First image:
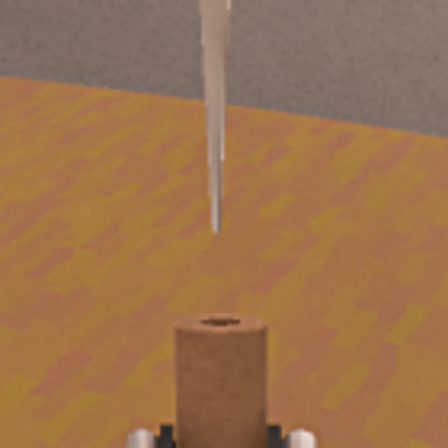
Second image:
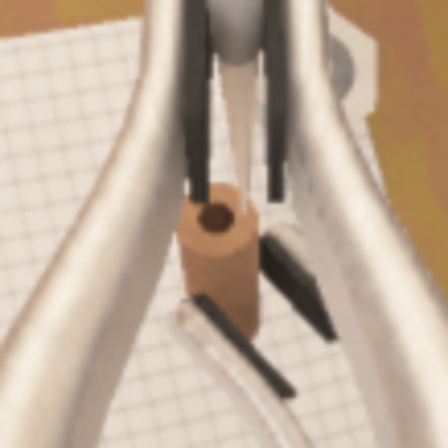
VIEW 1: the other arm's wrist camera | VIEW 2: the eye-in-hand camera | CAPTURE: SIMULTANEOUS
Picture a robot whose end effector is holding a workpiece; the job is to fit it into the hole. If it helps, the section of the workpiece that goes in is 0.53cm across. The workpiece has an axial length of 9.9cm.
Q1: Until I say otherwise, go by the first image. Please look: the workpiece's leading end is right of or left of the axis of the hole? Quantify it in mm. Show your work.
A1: Tip at (216, 232), hole at (220, 321)
Gap along the axis ≈ 13.7 mm
Pushed straight in, it lands at (216, 331)
Its miss has a component of 3.7 px left
Scale that way ≈ 7.06 px/mm
Offset = 3.7 / 7.06 = 0.5 mm
Final answer: Left, 0.5 mm
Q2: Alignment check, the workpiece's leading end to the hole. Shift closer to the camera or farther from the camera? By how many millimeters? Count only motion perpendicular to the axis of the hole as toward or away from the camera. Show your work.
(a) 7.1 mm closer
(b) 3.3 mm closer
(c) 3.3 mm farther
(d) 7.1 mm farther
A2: The first image: tip at (216, 232), hole at (220, 321)
The second image: tip at (244, 211), hole at (216, 218)
Let g be the gap along the axis, d the offset away from the first image's camera, and s the offset to the right in the first image
s ≈ -0.5 mm
In the first image it looks 12.1 mm out along the axis: 0.98 g + 0.19 d = 12.1
In the second image it looks 4.3 mm across the axis (right is positive): -0.66 d + 0.76 s = 4.3
Solving: g = 13.7 mm, d = -7.1 mm
Final answer: d
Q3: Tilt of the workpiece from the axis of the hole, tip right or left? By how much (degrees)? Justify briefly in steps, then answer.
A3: Tip at (216, 232)
20 mm back along its center line: (215, 84)
If it were straight, that would be at (215, 84)
The difference has a component of 0.0 px left
At about 7.42 px/mm, that's 0.0 / 7.42 = 0.0 mm
Its back end leans asin(0.0 / 20) = 0° that way
Final answer: 0 degrees
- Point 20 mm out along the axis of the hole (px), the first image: (219, 184)
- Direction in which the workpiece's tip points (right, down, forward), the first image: [0.01, 0.99, 0.11]
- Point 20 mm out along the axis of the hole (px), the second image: (211, 160)
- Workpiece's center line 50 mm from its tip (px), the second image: (236, 21)
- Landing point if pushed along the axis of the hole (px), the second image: (246, 247)
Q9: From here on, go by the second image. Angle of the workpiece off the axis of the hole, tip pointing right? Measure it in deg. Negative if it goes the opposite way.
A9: 0
